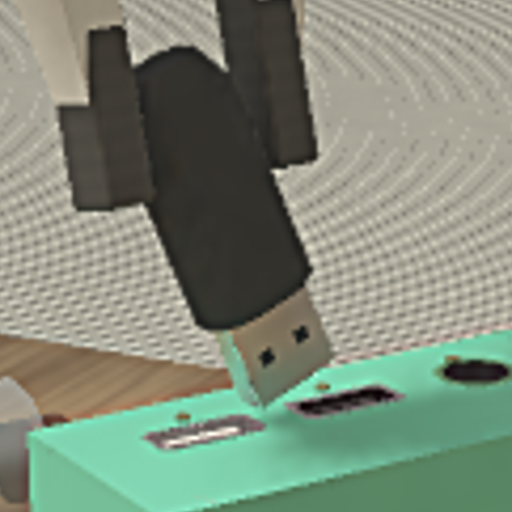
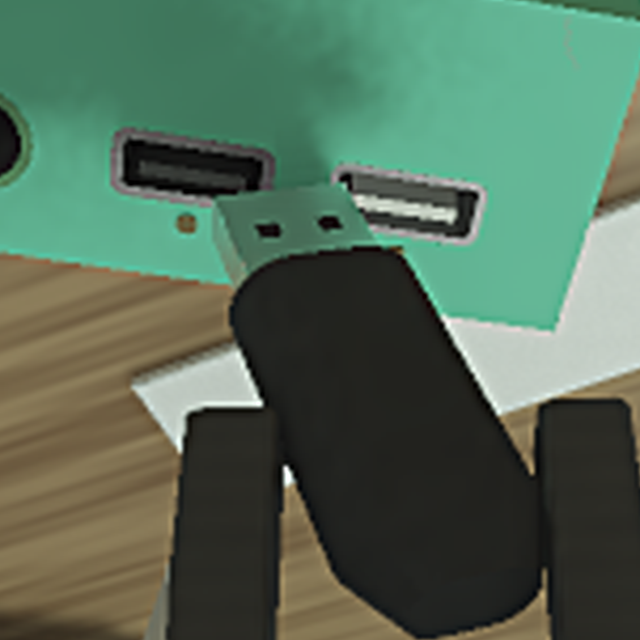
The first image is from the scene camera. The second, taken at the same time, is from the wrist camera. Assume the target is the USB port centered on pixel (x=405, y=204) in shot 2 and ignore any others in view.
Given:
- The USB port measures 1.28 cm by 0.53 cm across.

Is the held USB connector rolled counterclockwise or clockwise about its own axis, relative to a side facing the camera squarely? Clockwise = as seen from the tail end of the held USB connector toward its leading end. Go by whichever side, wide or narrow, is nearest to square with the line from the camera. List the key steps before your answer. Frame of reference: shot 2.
Across its leading end, its midline runs from (210, 216) to (342, 201)
Square to the camera, that would run from (216, 238) to (339, 178)
So it's rolled about 25° clockwise
Final answer: clockwise
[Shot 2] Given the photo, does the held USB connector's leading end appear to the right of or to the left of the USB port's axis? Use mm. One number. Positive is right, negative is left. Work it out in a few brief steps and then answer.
Leading end at (277, 208), USB port at (405, 204)
Gap along the axis ≈ 4.3 mm
Pushed straight in, it lands at (280, 183)
Its miss has a component of 126.0 px left
Scale that way ≈ 11.03 px/mm
Offset = 126.0 / 11.03 = 11.4 mm
Final answer: -11.4
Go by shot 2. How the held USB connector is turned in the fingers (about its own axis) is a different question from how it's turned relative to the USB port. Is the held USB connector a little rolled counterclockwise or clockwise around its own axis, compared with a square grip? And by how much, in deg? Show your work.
Across its leading end, its midline runs from (210, 216) to (342, 201)
Square in the fingers, that would run from (211, 225) to (342, 192)
So it's rolled about 9° clockwise
Final answer: clockwise, 9 degrees
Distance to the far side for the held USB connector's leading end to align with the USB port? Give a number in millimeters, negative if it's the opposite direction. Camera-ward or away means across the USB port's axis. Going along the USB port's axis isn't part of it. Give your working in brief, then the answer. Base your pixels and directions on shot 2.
Shot 2: leading end at (277, 208), USB port at (405, 204)
Shot 1: leading end at (290, 380), USB port at (205, 432)
Let g be the gap along the axis, d the offset away from shot 2's camera, and s the offset to the right in shot 2
s ≈ -11.4 mm
In shot 2 it looks 0.0 mm out along the axis: 0.53 g + 0.85 d + 0.08 s = 0.0
In shot 1 it looks 5.9 mm out along the axis: 0.94 g + 0.29 d - 0.21 s = 5.9
Solving: g = 4.2 mm, d = -1.6 mm
Final answer: 1.6
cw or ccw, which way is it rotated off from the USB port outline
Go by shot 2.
ccw
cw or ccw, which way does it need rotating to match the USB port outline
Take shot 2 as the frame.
cw
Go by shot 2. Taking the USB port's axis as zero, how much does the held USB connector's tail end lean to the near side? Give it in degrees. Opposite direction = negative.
-5
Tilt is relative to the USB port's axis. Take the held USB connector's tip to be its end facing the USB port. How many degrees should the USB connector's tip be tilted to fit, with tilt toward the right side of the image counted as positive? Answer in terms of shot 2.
20°
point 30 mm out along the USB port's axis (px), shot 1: (200, 192)
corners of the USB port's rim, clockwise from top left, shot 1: (146, 436), (241, 415), (263, 428), (167, 449)
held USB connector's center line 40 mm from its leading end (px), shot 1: (170, 95)
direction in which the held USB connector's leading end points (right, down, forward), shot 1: [0.26, 0.85, 0.46]
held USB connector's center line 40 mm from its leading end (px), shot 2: (450, 555)
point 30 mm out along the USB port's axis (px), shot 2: (412, 420)
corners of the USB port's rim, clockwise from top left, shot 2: (341, 169), (480, 191), (467, 239), (332, 218)
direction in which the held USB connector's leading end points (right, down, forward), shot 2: [-0.36, -0.66, 0.66]
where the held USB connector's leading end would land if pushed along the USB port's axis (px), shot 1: (290, 414)
